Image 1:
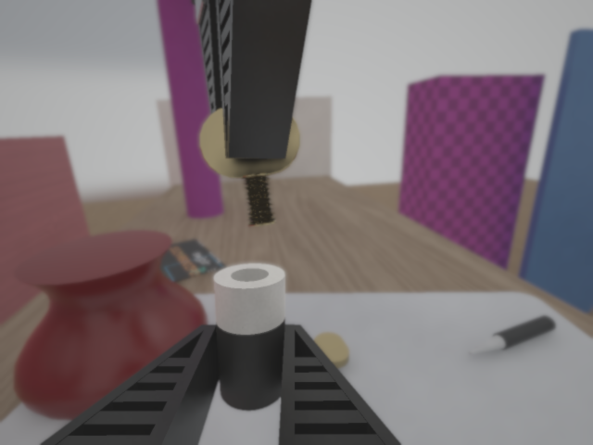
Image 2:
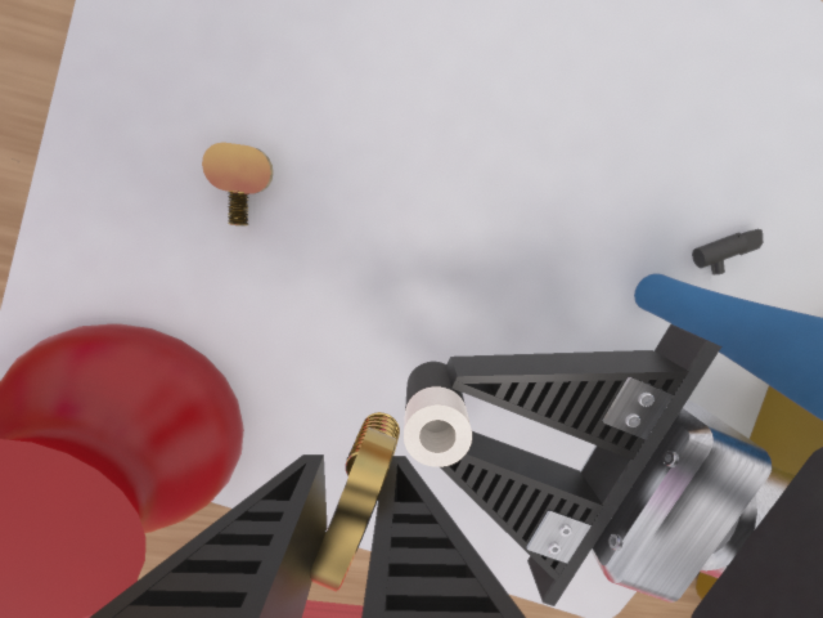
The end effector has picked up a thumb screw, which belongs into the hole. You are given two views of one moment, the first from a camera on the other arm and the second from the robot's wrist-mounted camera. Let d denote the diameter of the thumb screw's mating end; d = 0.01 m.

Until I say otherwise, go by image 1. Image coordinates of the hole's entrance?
(249, 274)
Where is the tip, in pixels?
(262, 224)
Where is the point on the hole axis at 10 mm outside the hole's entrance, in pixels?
(248, 239)
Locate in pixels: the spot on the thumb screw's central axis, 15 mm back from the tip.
(256, 178)
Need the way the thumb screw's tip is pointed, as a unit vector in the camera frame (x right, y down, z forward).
[0.12, 0.99, 0.10]
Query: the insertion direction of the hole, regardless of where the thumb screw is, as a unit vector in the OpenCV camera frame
[0.00, 0.98, 0.18]
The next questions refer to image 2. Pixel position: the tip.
(381, 428)
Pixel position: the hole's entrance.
(437, 436)
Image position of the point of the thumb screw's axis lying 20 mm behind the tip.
(361, 483)
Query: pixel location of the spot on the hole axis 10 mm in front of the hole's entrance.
(439, 457)
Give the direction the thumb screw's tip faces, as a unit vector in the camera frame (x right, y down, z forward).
[0.14, -0.30, 0.94]
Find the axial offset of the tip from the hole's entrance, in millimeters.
11
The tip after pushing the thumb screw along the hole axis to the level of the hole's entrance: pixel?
(384, 408)
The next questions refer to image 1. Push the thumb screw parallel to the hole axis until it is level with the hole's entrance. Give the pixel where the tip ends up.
(263, 256)
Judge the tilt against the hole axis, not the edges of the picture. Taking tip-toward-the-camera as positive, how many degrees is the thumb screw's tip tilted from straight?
6 degrees
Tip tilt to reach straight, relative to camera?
6° away from the camera.
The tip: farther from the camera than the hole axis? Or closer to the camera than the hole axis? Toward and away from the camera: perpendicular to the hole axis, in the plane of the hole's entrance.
Farther
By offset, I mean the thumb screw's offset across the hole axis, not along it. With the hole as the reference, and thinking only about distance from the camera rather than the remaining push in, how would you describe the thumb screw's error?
Further from the camera than the target
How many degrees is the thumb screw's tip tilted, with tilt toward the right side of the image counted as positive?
6°
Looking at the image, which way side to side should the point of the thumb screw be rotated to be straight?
Left
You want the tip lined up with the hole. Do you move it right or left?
Left
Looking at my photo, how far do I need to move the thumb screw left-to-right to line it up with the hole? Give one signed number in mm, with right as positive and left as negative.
-4 mm
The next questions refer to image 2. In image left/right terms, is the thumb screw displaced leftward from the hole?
Yes
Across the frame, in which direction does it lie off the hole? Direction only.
left
